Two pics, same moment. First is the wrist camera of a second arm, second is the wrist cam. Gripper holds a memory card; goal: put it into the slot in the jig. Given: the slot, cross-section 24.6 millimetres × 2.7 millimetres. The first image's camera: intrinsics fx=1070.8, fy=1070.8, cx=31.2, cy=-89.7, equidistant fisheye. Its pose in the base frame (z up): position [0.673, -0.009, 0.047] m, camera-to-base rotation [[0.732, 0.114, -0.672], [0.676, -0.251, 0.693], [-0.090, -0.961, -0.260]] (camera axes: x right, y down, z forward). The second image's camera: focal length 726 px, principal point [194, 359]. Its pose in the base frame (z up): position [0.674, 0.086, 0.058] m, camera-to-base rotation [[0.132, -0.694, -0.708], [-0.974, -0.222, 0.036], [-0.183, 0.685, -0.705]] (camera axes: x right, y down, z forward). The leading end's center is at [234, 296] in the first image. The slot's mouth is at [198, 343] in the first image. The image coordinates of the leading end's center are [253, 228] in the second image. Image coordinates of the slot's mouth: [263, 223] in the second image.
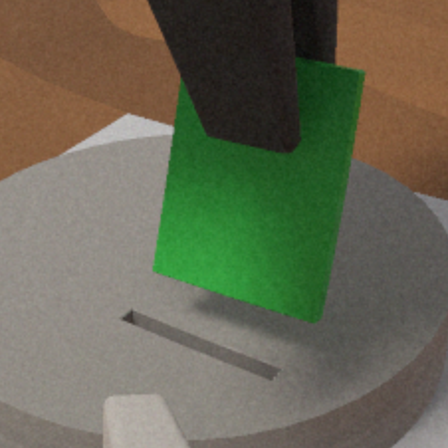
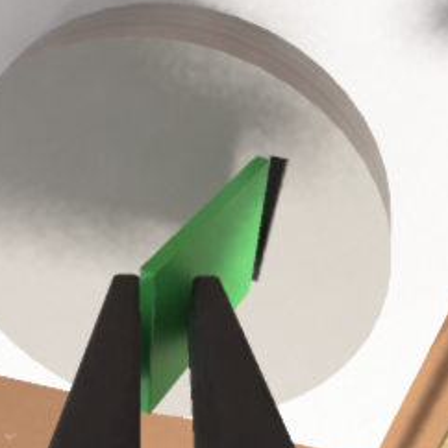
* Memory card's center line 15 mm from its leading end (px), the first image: [253, 186]
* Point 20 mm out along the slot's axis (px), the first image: [196, 219]
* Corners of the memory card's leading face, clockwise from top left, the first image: [152, 272], [160, 268], [321, 320], [314, 324]
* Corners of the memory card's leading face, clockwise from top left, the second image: [257, 154], [270, 159], [249, 291], [238, 286]
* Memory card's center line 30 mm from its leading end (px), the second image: [152, 339]
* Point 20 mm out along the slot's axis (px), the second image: [247, 298]
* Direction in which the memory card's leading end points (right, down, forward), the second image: [0.48, -0.59, 0.65]
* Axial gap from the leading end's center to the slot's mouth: 8.8 mm
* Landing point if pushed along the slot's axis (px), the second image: [260, 197]
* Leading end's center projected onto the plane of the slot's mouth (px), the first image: [234, 348]
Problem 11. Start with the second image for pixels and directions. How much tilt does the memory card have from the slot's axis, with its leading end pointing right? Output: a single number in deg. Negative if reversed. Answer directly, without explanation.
18.0
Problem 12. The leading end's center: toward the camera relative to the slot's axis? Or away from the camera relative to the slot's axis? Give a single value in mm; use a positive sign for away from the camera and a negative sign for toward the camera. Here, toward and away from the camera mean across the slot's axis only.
-4.7
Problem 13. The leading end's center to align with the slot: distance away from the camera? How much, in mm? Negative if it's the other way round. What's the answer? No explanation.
4.7
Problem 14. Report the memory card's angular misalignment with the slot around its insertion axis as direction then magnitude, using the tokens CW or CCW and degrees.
CCW 3.8
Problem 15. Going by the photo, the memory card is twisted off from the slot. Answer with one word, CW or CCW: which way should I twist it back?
CW
